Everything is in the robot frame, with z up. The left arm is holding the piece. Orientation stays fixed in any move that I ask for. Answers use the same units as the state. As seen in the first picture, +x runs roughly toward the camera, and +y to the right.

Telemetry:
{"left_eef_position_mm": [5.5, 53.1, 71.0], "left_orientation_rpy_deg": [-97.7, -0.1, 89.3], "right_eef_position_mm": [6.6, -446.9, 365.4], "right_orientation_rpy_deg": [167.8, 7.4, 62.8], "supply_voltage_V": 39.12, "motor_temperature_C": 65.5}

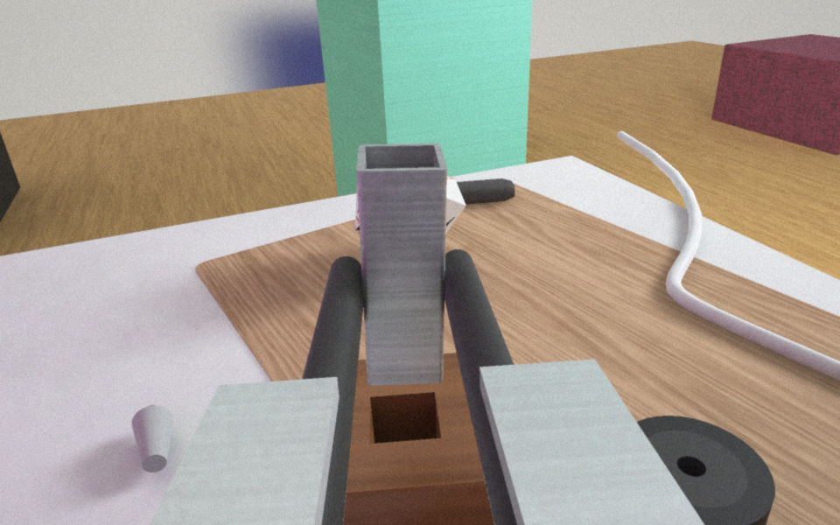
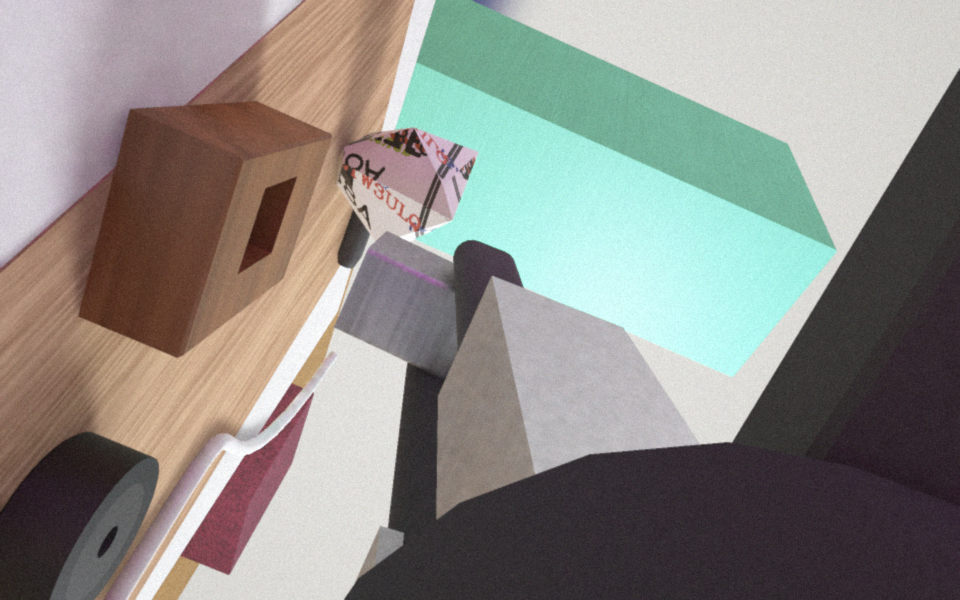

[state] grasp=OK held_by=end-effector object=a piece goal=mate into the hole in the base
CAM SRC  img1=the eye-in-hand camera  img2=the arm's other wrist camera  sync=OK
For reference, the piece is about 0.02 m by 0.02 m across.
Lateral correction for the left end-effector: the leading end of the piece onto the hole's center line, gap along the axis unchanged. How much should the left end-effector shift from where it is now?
[-5.9, -1.1, 0.0]
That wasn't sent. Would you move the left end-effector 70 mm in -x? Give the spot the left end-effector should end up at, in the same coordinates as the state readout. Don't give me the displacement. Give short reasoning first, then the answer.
Now at [5.5, 53.1, 71.0]
Move by [-70.0, 0.0, 0.0]
x: 5.5 - 70.0 = -64.5
y: 53.1 + 0.0 = 53.1
z: 71.0 + 0.0 = 71.0
So: [-64.5, 53.1, 71.0]
